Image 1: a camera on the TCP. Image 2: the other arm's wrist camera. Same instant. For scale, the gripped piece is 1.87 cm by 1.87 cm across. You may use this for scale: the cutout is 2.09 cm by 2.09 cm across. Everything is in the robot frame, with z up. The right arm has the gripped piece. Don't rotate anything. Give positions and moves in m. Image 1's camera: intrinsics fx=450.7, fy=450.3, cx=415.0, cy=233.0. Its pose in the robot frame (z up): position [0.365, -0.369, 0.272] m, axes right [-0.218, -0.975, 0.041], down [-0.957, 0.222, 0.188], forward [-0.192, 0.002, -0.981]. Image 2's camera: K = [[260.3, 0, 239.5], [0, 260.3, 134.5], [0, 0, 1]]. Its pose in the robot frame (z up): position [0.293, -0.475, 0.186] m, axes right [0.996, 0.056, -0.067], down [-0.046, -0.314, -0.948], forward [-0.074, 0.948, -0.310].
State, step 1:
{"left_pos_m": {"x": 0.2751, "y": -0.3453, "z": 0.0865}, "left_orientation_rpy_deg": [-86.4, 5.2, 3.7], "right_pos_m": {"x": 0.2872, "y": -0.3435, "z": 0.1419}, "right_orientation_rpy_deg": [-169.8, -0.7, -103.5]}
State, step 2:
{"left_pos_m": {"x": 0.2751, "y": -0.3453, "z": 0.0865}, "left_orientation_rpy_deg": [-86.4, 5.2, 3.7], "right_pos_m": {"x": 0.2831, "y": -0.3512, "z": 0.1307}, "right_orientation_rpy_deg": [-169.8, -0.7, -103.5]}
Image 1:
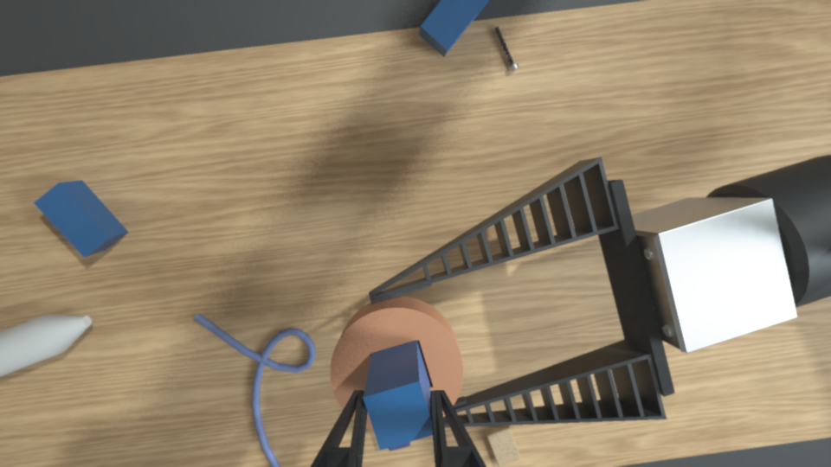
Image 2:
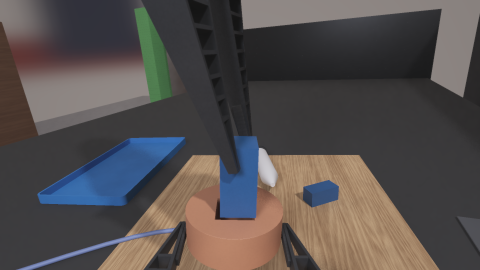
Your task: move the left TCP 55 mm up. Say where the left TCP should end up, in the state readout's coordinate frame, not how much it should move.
{"x": 0.2751, "y": -0.3453, "z": 0.1415}
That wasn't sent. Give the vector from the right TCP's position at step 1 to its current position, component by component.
{"x": -0.0041, "y": -0.0077, "z": -0.0112}
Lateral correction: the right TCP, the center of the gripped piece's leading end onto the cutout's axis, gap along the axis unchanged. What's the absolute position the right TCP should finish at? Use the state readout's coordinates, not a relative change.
{"x": 0.2814, "y": -0.3512, "z": 0.1309}
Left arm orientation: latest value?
[-86.4, 5.2, 3.7]
